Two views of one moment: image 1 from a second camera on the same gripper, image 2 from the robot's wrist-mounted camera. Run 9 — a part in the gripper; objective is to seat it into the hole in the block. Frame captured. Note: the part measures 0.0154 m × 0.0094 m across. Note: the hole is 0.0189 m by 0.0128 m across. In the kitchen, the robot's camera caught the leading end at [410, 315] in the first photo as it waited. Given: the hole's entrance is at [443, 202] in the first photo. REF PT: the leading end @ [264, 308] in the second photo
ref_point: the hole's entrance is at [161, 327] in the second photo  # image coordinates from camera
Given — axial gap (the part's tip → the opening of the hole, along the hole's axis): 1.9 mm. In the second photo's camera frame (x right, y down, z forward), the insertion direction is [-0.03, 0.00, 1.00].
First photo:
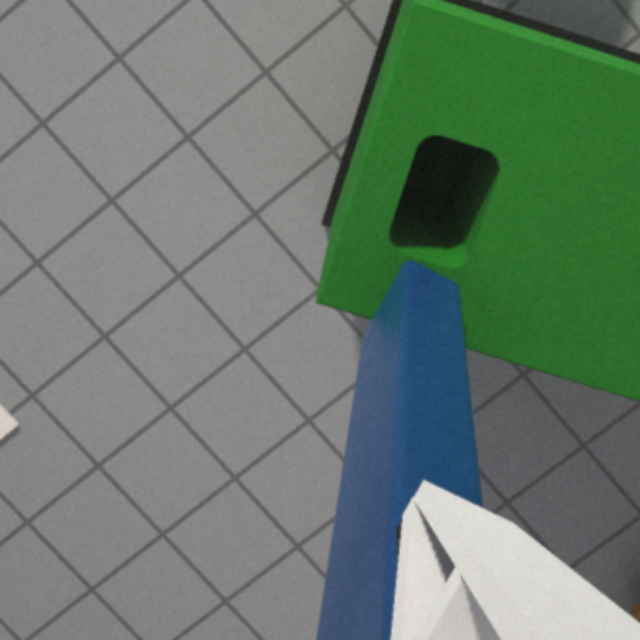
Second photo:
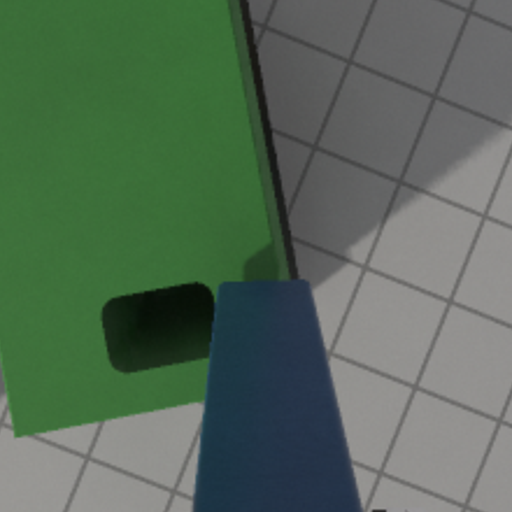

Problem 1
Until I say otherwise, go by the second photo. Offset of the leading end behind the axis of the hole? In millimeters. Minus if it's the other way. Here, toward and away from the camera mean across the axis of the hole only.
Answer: -7.2

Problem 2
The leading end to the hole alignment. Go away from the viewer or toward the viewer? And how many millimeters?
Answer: Away, 7.2 mm

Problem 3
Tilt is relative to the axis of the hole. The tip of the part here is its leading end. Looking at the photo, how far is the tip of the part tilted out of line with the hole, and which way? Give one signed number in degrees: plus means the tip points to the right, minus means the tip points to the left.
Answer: -2.0°

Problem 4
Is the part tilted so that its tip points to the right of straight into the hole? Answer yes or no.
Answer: no

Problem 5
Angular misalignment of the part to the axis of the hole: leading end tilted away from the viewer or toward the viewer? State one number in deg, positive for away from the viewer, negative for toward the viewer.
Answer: -1.2

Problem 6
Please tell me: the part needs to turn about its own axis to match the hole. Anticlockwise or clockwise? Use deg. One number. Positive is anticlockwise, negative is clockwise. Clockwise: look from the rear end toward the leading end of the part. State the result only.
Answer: +9.7

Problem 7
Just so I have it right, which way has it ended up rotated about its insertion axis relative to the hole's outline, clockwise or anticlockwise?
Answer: Clockwise
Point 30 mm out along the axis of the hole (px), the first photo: [460, 269]
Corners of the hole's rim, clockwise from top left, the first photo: [422, 129], [505, 155], [464, 273], [383, 247]
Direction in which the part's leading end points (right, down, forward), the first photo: [0.04, -0.17, 0.98]
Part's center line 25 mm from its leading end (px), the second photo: [268, 371]
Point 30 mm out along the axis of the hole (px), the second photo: [131, 404]
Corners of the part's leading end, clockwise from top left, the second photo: [217, 281], [311, 279], [311, 335], [217, 338]
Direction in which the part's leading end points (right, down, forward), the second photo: [-0.06, -0.03, 1.00]
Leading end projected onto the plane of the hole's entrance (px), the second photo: [264, 305]
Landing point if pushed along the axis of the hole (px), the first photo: [410, 310]

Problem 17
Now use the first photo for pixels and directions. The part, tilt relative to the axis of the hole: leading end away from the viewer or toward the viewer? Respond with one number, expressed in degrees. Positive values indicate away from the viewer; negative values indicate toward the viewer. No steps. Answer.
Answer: -0.4

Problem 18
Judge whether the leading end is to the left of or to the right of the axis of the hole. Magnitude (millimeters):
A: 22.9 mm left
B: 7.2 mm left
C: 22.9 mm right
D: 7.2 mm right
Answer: B

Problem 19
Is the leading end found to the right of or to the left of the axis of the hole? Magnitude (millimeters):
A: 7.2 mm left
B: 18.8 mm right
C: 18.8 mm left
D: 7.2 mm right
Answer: A
